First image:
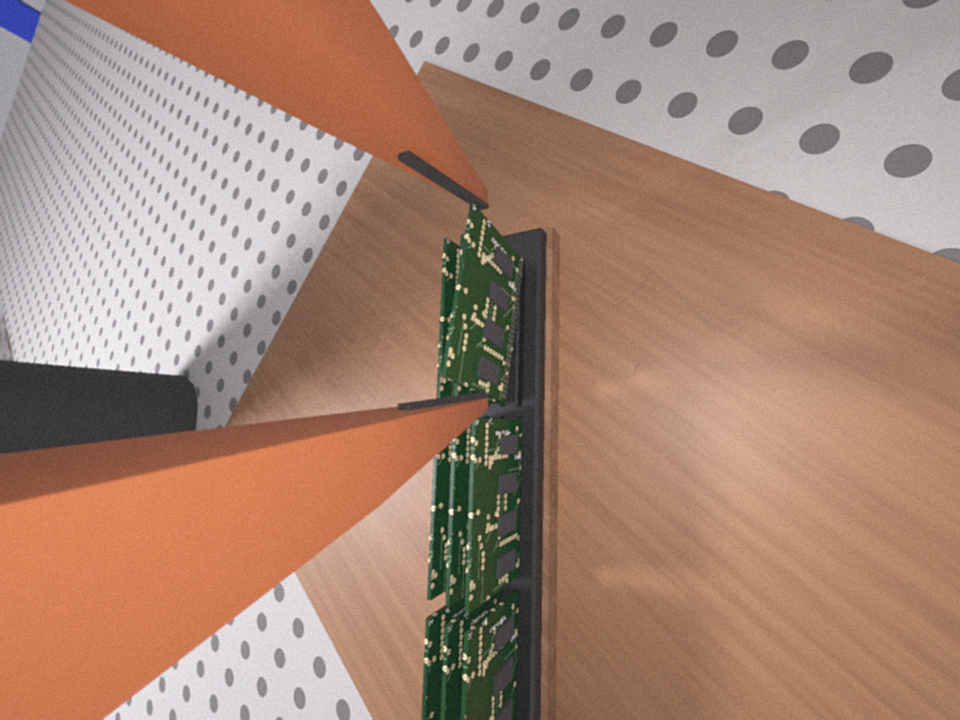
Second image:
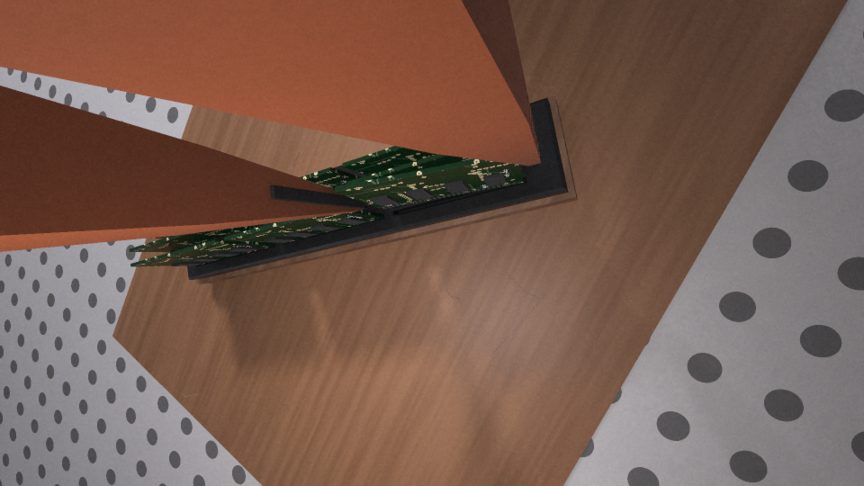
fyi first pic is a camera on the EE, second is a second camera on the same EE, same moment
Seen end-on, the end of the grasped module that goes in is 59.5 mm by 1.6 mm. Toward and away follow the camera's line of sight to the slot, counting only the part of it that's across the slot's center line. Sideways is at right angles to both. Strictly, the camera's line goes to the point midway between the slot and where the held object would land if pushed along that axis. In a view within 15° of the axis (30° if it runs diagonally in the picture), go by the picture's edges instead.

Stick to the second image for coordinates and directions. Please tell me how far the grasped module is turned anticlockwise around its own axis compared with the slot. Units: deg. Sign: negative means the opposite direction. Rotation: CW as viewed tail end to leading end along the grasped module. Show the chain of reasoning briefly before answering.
Across its leading end, its midline runs from (383, 207) to (521, 181)
Matched to the slot, that would run from (383, 209) to (520, 178)
So it's rolled about 2° clockwise
So: -2
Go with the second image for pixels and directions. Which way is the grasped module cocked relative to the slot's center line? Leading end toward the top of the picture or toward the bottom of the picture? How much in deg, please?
down, 5°
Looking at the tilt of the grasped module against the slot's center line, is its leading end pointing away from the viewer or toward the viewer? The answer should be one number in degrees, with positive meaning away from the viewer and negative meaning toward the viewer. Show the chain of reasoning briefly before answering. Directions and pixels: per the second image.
If it were straight, the grasped module would be seen about 22° from end-on
It's seen about 16° from end-on
Its tail end leans 22 - 16 = 6° toward the viewer, so its leading end points away from the viewer
So: 6
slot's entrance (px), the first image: (520, 331)
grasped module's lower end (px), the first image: (513, 328)
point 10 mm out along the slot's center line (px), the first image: (509, 327)
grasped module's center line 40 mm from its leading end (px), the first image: (458, 285)
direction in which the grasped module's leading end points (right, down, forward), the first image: [0.50, 0.28, 0.82]
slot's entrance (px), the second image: (454, 196)
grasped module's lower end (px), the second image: (449, 194)
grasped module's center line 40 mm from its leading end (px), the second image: (421, 172)
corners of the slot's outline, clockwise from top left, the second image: (393, 210), (523, 176), (524, 181), (394, 214)
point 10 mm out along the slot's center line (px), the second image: (446, 193)
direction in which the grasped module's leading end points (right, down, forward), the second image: [0.25, 0.06, 0.97]
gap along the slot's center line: 6.6 mm
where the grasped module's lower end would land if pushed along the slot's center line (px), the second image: (454, 196)
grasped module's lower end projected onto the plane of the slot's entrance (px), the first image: (520, 331)
